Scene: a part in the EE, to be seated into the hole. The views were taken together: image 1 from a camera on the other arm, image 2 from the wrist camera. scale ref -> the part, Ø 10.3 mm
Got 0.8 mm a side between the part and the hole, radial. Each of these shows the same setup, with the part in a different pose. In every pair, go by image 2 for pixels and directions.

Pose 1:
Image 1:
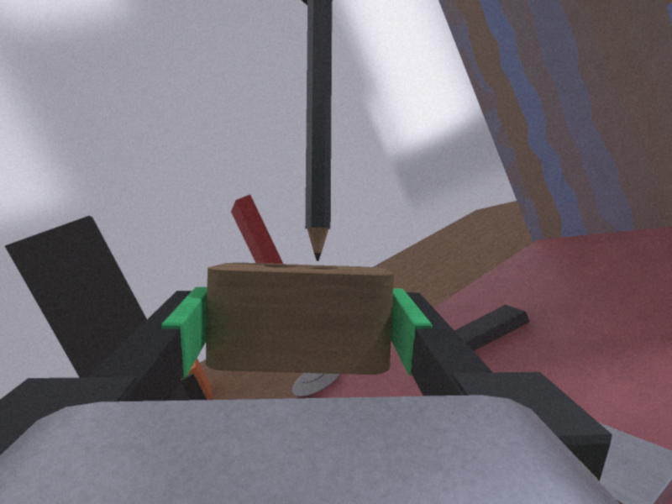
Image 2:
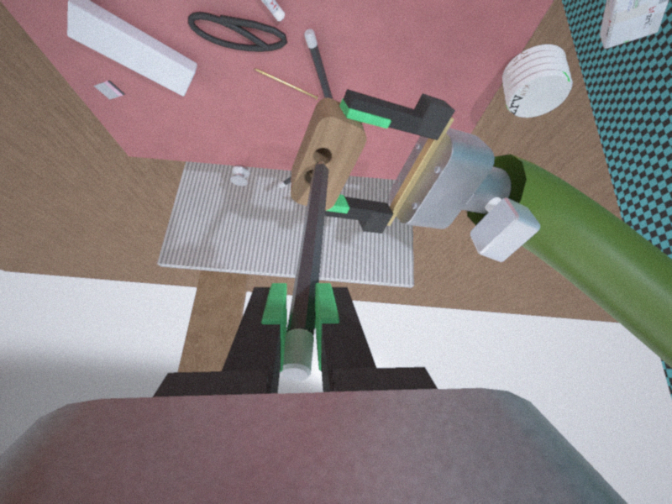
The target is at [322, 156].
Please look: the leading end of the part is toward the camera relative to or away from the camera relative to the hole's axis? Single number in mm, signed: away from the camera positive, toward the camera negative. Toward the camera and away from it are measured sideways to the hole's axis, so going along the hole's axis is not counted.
+1
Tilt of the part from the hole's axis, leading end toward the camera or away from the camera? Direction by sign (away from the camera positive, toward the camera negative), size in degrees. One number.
+1
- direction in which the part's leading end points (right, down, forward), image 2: [0.04, -0.67, 0.74]

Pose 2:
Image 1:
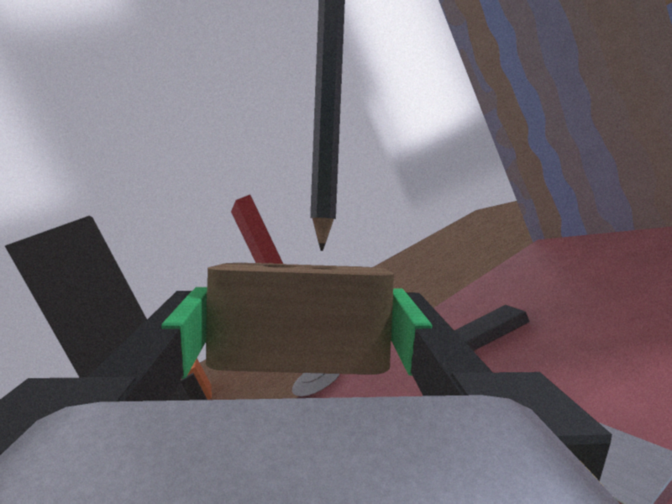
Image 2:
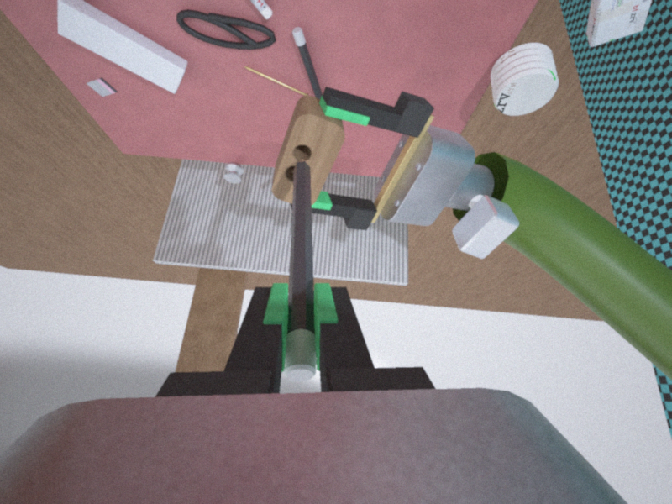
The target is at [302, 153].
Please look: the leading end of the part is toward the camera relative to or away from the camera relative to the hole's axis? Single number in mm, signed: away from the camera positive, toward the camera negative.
0
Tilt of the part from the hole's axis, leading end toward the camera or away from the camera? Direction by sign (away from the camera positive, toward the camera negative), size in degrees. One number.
0
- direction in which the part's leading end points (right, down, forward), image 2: [-0.06, -0.68, 0.73]

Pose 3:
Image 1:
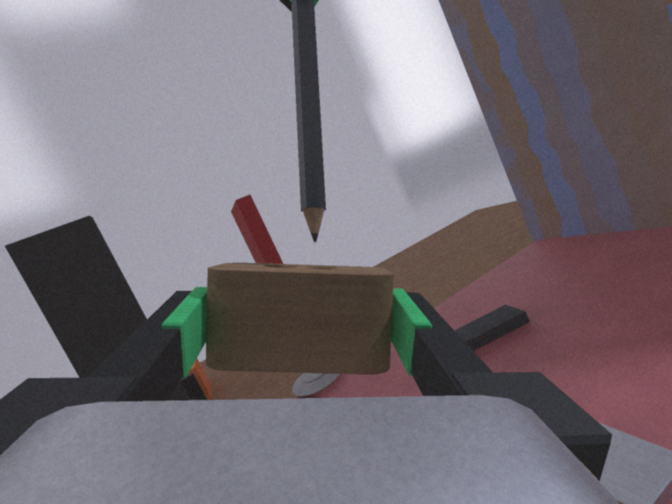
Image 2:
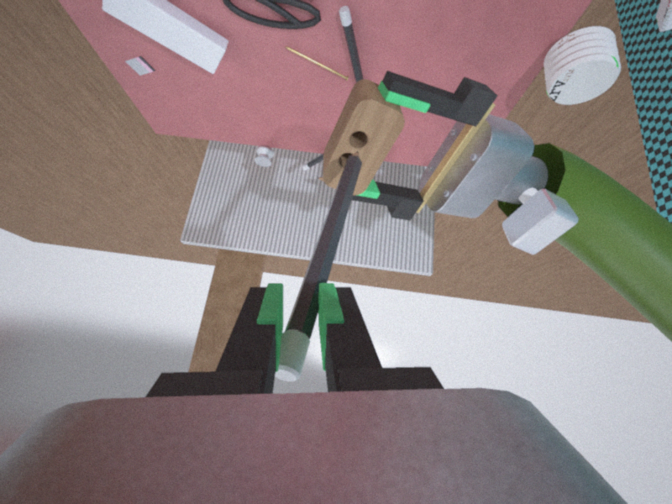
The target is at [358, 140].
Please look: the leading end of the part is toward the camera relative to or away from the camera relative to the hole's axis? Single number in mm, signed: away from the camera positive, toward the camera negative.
+2
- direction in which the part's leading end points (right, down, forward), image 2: [0.22, -0.70, 0.68]

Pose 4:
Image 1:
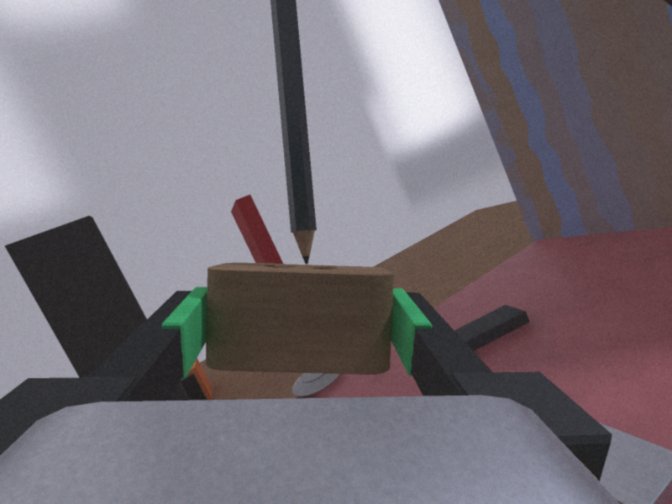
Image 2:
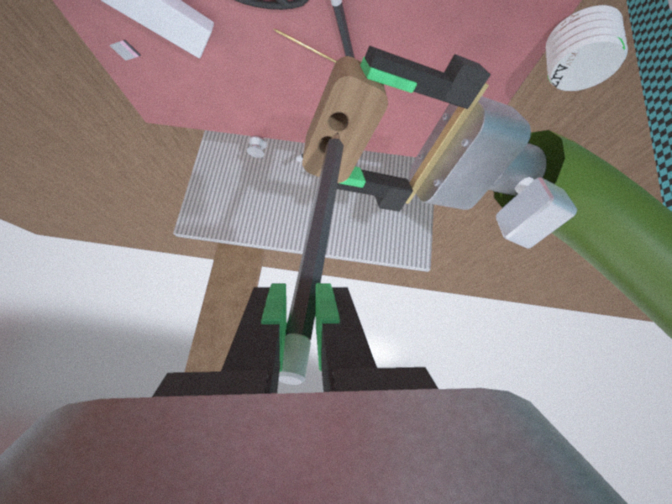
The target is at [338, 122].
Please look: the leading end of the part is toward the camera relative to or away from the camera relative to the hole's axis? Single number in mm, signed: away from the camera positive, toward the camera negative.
+6
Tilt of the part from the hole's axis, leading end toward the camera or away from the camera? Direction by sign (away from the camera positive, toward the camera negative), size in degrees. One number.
-5
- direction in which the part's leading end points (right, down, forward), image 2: [0.12, -0.77, 0.62]

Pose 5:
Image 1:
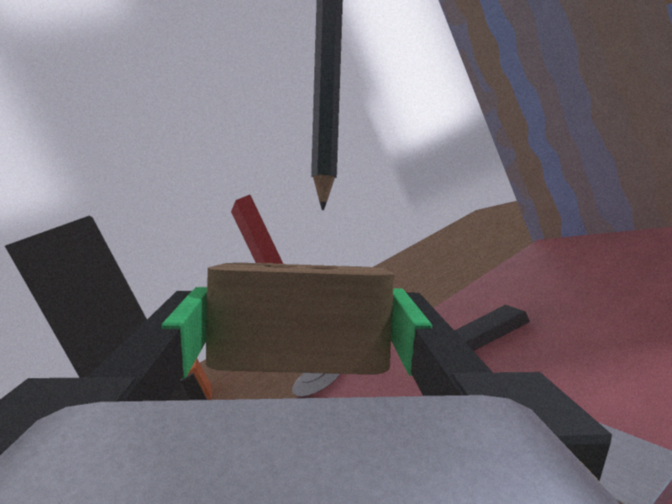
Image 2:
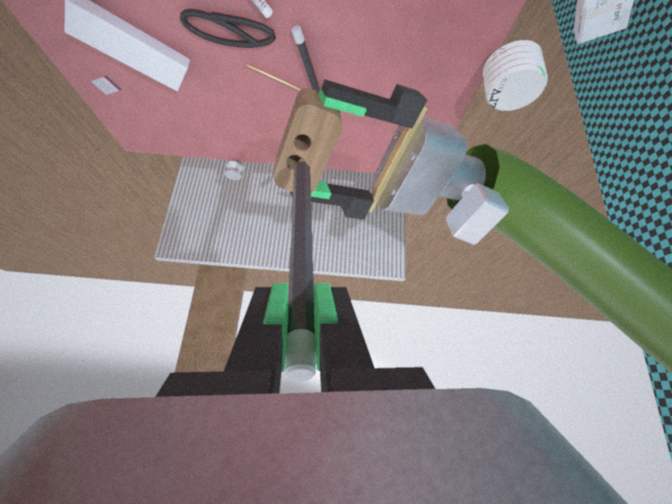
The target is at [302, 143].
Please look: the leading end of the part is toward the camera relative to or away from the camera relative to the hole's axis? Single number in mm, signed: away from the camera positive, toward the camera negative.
0
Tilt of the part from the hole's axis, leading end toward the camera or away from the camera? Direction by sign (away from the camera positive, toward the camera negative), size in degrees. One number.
0
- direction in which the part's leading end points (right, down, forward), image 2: [-0.06, -0.68, 0.73]

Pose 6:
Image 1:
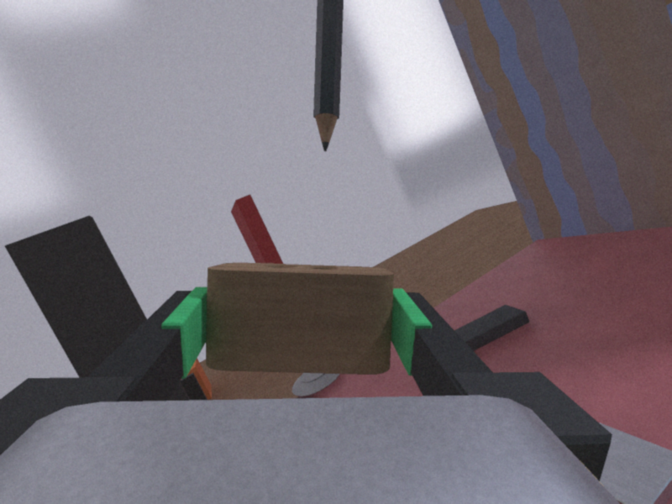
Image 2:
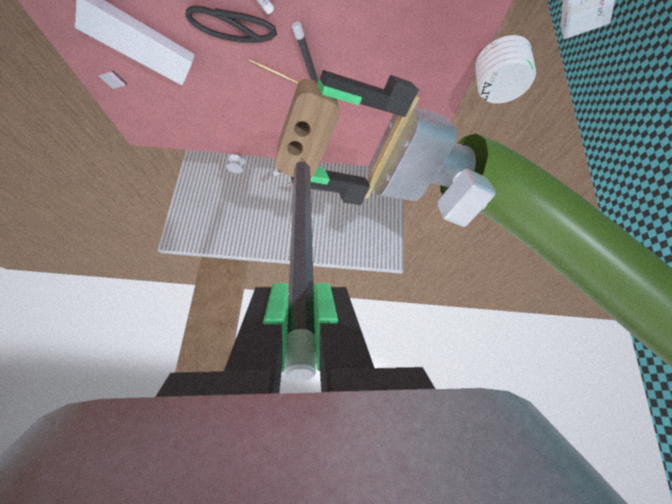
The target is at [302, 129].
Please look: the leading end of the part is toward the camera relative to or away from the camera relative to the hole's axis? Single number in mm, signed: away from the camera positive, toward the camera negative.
0
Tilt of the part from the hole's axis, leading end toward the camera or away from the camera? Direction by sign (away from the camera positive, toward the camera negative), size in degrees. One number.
0
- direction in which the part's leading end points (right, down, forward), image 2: [-0.06, -0.68, 0.73]
